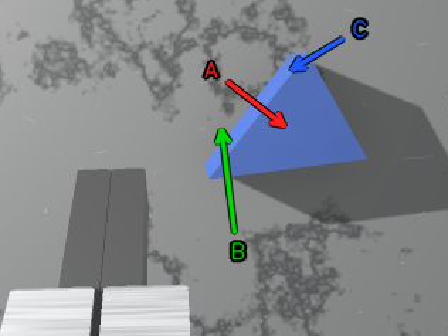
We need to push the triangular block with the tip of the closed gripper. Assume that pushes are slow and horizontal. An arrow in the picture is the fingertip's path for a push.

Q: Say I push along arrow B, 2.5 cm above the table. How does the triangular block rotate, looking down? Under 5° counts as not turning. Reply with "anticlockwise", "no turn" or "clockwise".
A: clockwise
